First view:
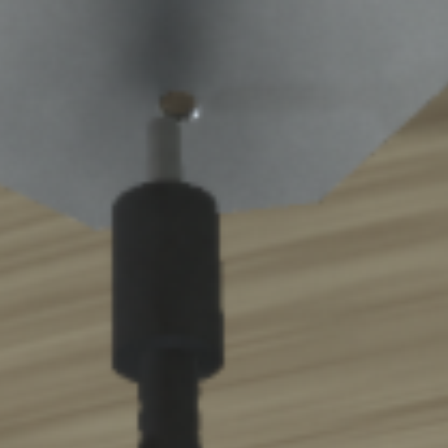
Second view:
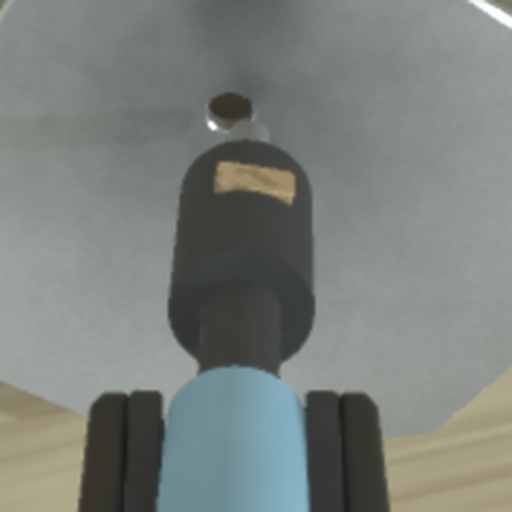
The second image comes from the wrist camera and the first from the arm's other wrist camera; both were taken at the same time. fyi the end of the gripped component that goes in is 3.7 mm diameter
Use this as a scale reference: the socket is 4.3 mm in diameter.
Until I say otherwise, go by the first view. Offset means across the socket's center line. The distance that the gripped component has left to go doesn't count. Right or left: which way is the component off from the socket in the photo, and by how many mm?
Left, 2 mm
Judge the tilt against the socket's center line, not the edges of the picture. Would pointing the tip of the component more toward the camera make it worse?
Yes
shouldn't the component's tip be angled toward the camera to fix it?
no
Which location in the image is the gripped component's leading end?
(163, 126)
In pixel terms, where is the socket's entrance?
(178, 107)
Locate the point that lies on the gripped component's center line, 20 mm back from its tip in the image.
(166, 285)
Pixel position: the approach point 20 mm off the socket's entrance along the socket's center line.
(180, 233)
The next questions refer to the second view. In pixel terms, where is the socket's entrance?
(230, 113)
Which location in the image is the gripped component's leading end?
(248, 137)
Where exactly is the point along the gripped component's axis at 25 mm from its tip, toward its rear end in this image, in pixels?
(242, 288)
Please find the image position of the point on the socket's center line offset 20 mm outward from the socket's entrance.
(228, 268)
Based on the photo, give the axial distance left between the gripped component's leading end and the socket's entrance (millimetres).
3
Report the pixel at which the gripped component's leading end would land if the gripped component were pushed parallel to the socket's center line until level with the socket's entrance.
(248, 113)
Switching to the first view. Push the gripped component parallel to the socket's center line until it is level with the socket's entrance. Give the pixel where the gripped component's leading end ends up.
(163, 106)
